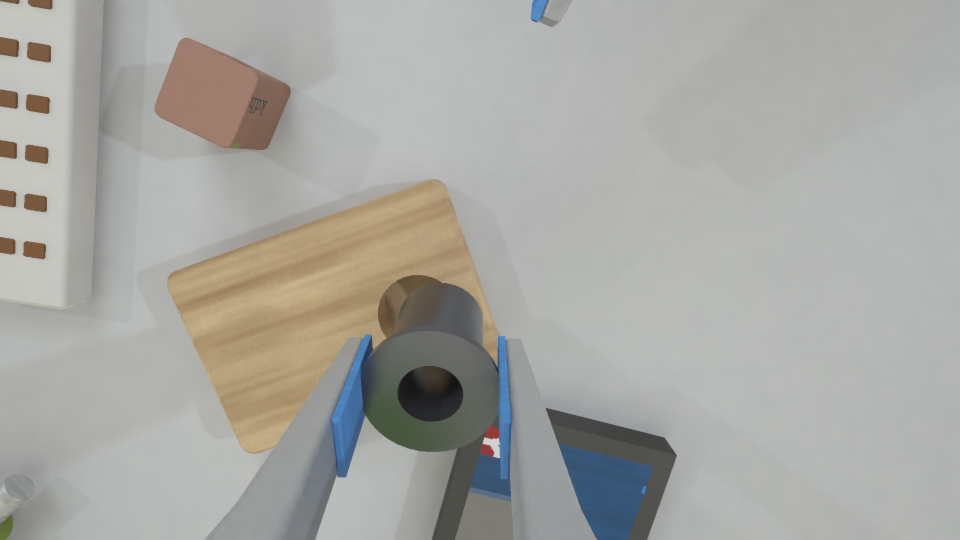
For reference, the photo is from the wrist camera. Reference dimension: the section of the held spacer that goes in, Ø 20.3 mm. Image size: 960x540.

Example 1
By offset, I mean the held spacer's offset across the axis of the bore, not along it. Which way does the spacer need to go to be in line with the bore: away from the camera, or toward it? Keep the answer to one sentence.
It needs to go away from the camera.

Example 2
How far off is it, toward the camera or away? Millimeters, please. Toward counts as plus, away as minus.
+2.5 mm

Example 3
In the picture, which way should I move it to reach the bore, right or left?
left

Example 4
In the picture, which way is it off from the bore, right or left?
right

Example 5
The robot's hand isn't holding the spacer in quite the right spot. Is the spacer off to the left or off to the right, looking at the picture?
It's off to the right.

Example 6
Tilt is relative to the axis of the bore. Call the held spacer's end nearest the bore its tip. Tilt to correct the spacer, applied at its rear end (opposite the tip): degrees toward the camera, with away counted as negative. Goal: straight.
11°
